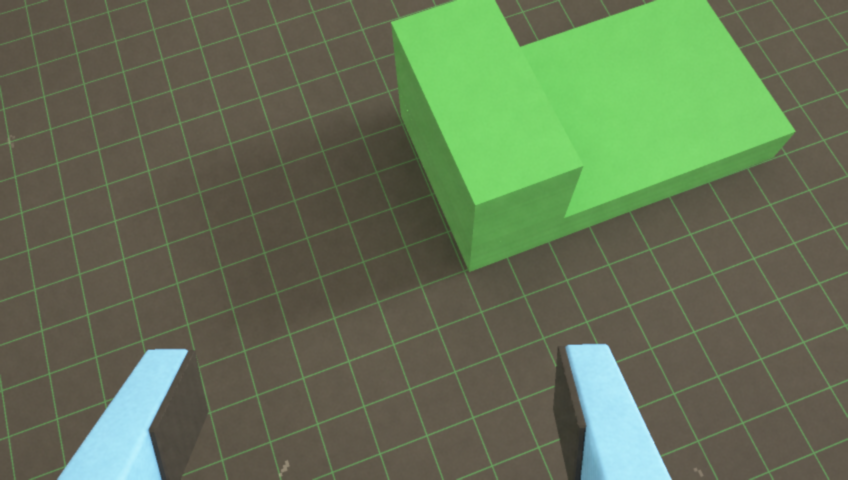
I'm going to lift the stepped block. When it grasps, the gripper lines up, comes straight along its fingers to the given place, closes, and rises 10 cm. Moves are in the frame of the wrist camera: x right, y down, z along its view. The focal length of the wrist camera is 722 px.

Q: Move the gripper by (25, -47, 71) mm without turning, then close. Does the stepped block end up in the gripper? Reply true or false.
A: true

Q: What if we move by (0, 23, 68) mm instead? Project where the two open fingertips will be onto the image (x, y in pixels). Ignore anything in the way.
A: (286, 422) and (504, 420)

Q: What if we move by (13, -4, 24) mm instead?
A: (313, 337) and (604, 333)
